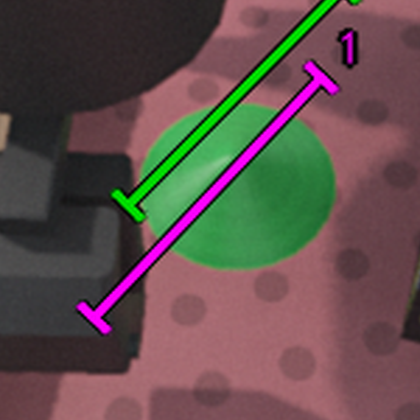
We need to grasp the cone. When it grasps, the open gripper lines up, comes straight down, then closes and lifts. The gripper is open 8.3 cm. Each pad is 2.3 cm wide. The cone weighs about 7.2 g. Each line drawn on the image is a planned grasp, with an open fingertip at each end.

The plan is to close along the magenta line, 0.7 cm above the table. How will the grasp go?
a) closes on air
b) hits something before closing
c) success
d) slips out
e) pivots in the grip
d
